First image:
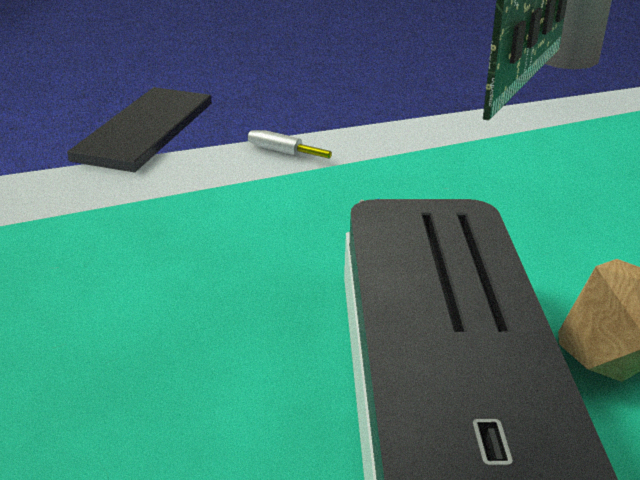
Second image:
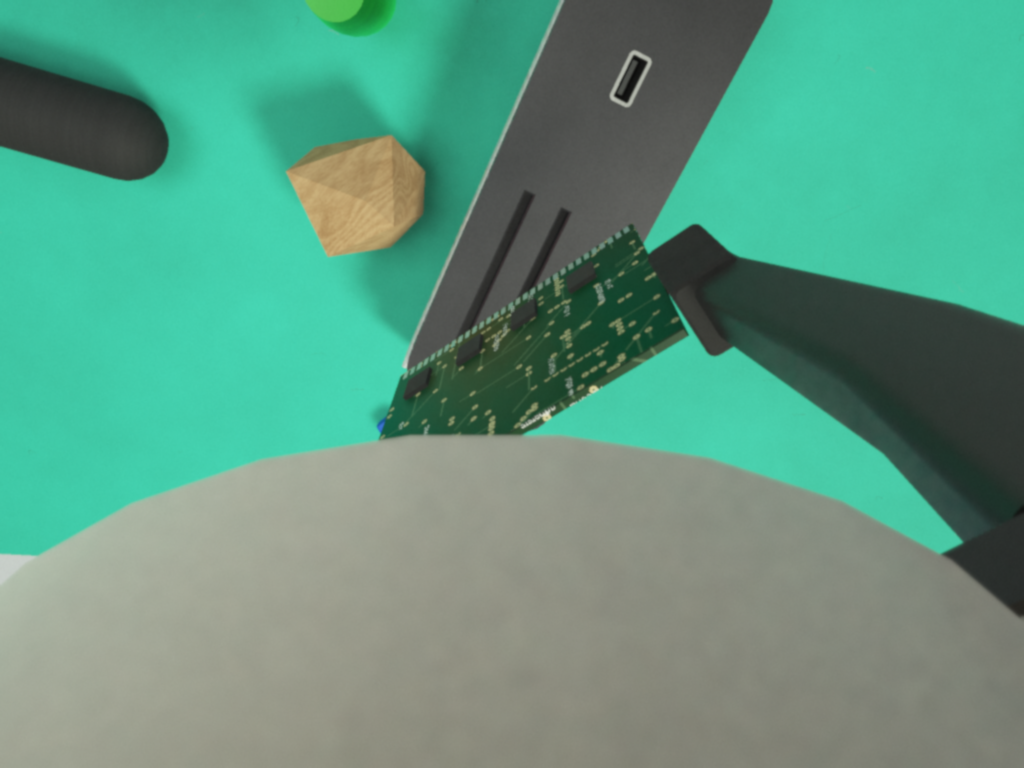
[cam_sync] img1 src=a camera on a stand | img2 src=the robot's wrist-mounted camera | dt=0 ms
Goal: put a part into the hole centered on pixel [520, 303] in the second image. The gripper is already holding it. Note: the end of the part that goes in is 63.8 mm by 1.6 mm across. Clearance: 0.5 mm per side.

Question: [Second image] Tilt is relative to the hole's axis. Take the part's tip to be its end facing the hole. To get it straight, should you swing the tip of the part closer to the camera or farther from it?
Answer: farther
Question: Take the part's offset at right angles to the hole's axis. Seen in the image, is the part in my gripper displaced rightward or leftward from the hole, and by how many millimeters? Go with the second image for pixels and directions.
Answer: Leftward, 2 mm
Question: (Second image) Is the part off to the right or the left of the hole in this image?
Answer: The left
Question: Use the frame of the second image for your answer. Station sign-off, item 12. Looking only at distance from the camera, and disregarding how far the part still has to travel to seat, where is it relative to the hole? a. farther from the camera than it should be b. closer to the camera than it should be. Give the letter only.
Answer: b
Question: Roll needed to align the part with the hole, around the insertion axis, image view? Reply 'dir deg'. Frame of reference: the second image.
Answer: ccw 30
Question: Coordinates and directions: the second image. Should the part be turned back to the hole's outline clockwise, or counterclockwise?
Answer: counterclockwise
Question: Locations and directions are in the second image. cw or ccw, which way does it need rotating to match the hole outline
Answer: ccw
